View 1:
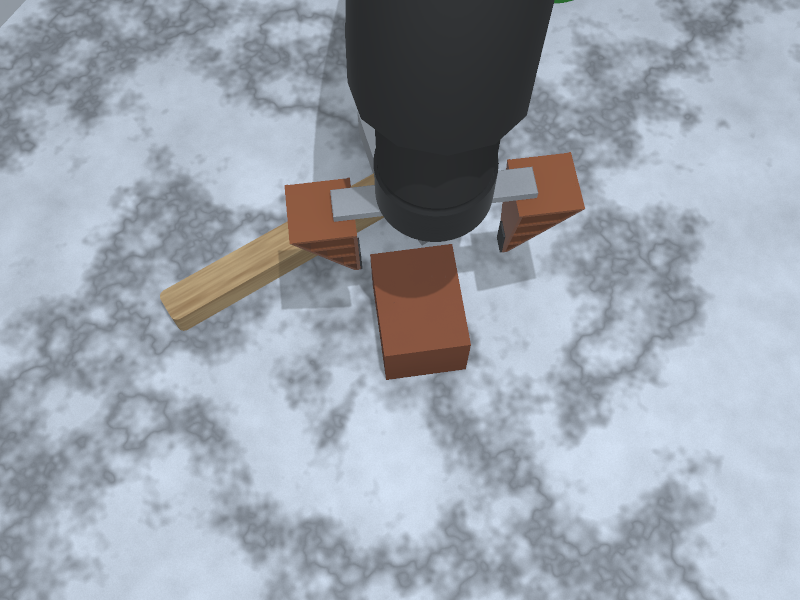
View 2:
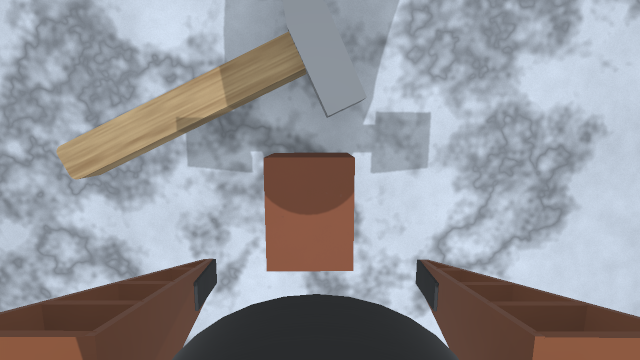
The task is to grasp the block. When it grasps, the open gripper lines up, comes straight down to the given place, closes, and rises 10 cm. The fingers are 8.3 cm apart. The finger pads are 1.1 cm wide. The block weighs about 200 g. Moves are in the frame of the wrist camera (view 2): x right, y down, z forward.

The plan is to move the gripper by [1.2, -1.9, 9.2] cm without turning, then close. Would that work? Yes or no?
No

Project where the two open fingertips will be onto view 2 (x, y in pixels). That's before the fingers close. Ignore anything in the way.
[276, 206] and [392, 207]

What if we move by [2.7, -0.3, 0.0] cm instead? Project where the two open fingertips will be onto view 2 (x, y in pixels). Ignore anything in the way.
[280, 262] and [479, 263]

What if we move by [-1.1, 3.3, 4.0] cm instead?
[221, 309] and [373, 309]

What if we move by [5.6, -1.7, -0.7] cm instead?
[354, 232] and [564, 233]

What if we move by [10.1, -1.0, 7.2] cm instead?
[408, 222] and [535, 223]

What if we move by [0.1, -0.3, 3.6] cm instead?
[241, 245] and [397, 246]

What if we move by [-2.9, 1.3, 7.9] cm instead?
[213, 255] and [336, 255]

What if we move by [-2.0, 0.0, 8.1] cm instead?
[227, 235] and [350, 236]

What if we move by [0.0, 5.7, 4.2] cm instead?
[242, 350] and [392, 351]
